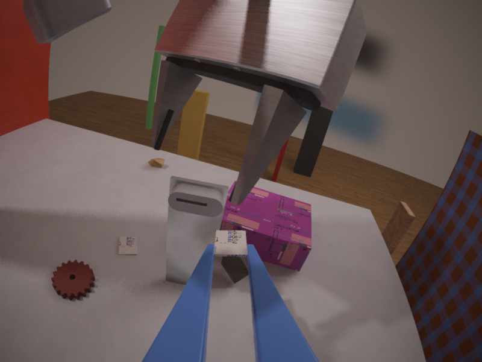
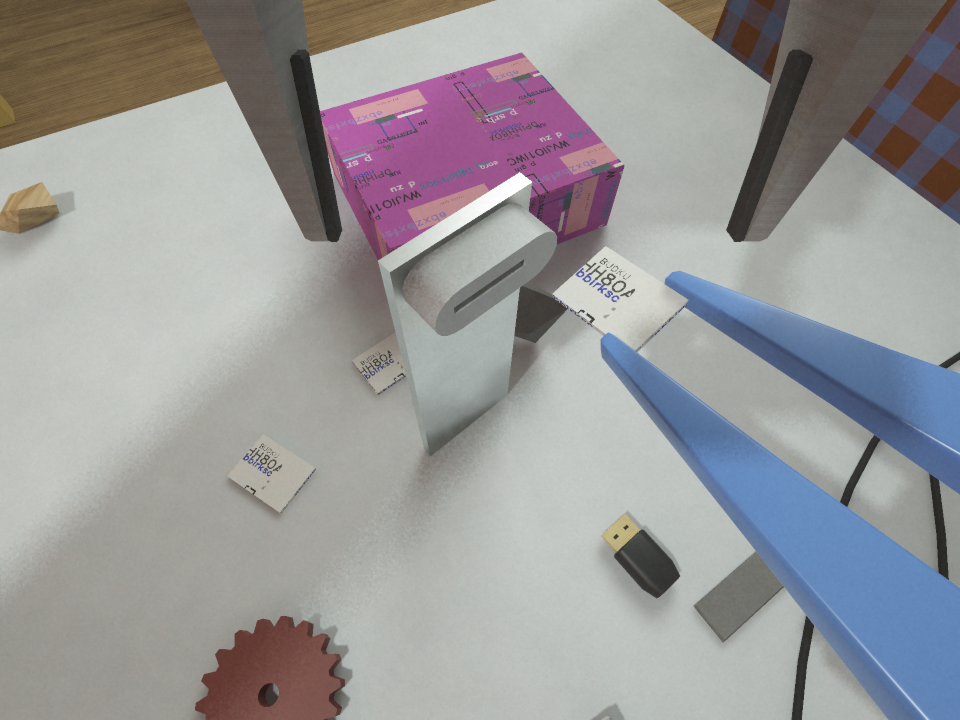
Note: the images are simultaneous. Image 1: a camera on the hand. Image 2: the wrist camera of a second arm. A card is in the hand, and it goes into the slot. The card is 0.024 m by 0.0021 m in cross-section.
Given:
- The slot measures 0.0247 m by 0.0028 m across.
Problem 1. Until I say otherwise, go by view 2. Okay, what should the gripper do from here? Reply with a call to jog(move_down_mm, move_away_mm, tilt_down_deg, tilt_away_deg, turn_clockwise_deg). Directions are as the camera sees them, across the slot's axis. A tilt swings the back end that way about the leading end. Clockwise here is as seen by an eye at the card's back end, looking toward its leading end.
jog(19.6, -35.1, 3, 6, 10)
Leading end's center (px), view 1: (230, 231)
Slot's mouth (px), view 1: (191, 202)
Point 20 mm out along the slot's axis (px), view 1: (187, 217)
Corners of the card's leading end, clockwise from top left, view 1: (216, 230), (245, 230), (245, 232), (216, 232)
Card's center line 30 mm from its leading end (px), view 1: (230, 253)
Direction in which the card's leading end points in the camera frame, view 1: [-0.04, -0.35, 0.94]
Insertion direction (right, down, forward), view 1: [-0.01, -0.46, 0.89]
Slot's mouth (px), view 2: (490, 286)
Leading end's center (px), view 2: (579, 271)
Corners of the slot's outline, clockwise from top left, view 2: (454, 307), (525, 259), (524, 265), (455, 314)
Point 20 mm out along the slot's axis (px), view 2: (543, 334)
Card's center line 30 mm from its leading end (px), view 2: (655, 324)
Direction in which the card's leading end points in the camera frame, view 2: [-0.64, -0.60, 0.48]
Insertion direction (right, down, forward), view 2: [-0.65, -0.66, 0.38]
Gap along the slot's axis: 3.1 mm
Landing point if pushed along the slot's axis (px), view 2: (572, 265)
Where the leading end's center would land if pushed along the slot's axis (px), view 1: (230, 229)
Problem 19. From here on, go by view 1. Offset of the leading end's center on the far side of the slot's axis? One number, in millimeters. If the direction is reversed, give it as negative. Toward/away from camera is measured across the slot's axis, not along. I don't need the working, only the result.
20.4
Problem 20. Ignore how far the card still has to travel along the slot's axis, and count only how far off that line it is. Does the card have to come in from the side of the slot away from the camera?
Yes
